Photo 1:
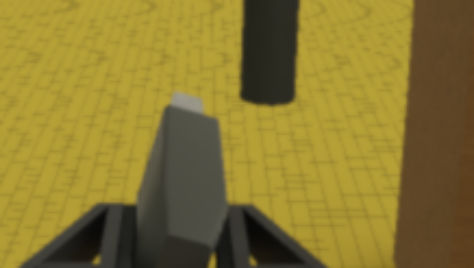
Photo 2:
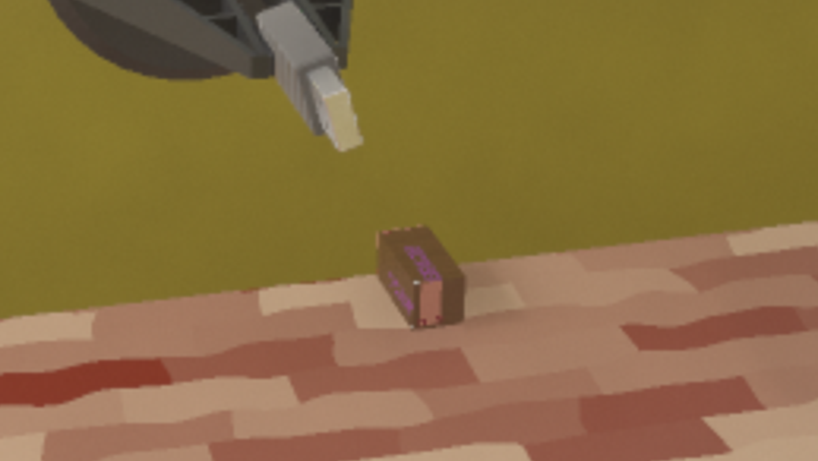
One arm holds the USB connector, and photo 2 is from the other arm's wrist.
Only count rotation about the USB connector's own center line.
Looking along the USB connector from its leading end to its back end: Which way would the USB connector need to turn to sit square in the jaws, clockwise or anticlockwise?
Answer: clockwise
